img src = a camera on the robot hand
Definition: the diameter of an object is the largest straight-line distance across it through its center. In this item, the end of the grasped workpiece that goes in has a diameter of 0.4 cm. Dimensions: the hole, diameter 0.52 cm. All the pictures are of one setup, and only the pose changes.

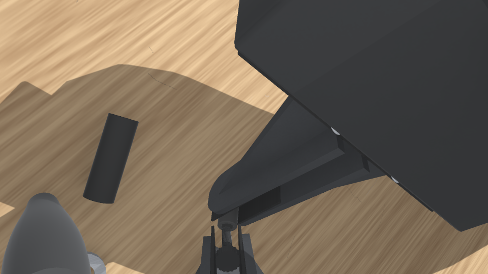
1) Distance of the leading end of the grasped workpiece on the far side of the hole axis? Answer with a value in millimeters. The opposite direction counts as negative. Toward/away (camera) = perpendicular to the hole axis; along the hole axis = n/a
-5.1
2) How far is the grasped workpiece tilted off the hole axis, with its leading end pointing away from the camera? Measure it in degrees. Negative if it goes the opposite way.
29
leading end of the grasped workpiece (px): [226, 230]
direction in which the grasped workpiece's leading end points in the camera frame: [-0.07, -0.32, 0.95]

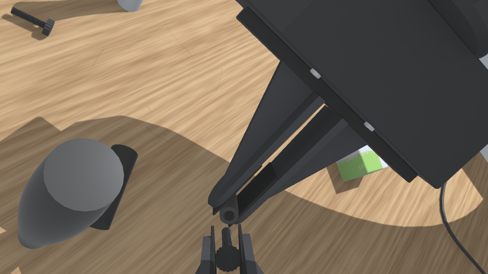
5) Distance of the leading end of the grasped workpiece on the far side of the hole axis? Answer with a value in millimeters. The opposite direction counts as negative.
-0.2
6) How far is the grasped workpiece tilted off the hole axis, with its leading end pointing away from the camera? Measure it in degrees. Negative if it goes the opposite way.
0
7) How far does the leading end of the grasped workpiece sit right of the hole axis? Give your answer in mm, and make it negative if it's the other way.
-1.6
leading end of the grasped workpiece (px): [226, 231]
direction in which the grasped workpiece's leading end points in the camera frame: [-0.07, -0.29, 0.95]

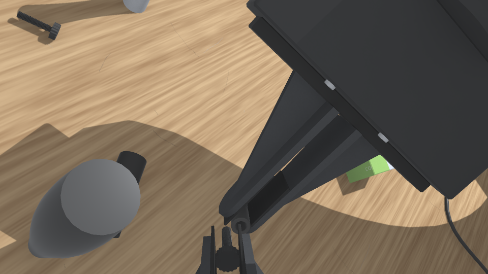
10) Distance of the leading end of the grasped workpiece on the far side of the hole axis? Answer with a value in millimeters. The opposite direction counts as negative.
-5.3
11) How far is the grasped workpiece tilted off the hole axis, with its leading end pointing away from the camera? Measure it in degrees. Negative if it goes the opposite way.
0
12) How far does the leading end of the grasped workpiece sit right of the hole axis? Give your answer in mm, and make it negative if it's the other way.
-6.4
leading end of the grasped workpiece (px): [226, 230]
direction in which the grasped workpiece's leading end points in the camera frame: [-0.07, -0.32, 0.95]
